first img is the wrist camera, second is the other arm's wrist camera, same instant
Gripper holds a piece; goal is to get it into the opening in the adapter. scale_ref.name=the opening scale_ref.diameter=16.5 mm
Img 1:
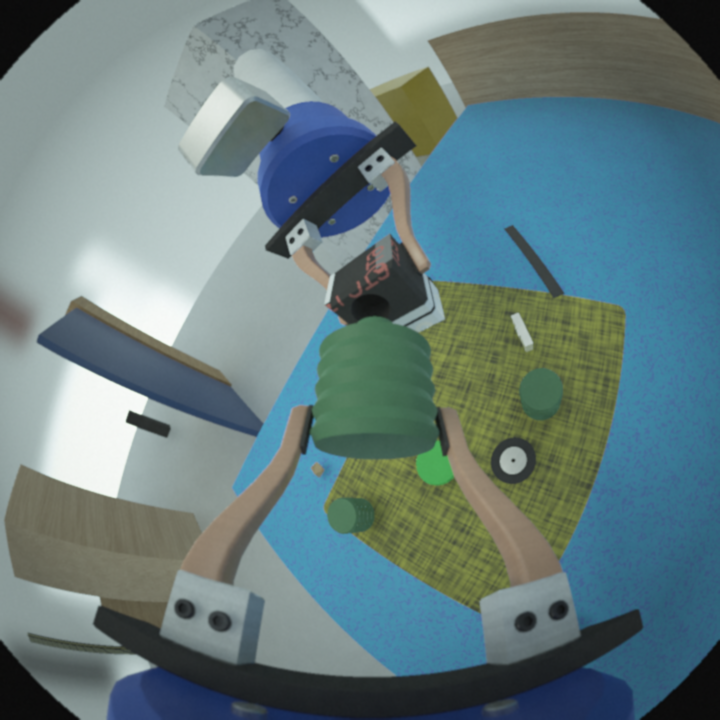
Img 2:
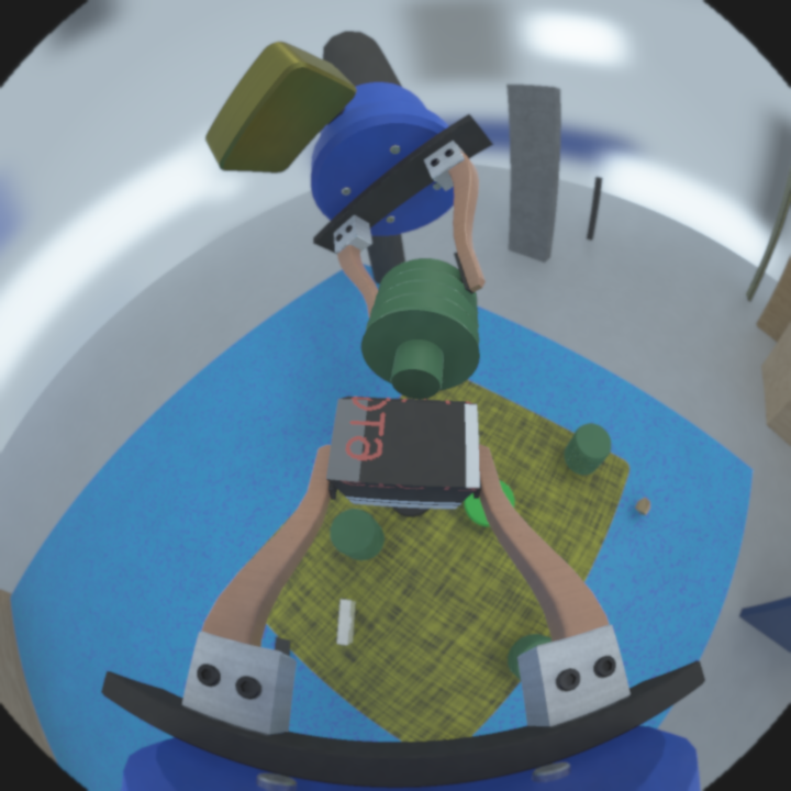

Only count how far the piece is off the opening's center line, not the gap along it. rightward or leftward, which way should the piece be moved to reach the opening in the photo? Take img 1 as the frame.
leftward
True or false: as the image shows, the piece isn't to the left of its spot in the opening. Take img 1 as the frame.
True
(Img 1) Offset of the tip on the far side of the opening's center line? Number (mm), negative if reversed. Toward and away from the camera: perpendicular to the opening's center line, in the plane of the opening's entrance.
0.0
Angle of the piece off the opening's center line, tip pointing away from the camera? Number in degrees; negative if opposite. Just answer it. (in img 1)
-8
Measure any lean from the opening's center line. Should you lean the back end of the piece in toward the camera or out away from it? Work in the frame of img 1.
toward
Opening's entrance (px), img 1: [370, 309]
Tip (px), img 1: [374, 329]
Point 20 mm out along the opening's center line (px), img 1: [369, 346]
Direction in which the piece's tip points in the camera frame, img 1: [0.03, -0.86, 0.51]
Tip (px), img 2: [415, 385]
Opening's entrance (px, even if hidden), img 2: [419, 417]
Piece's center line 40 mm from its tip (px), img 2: [426, 304]
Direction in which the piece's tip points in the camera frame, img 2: [-0.15, 0.81, -0.56]
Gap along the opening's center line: 11.3 mm
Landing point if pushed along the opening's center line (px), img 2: [414, 418]
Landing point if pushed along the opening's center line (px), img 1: [375, 309]
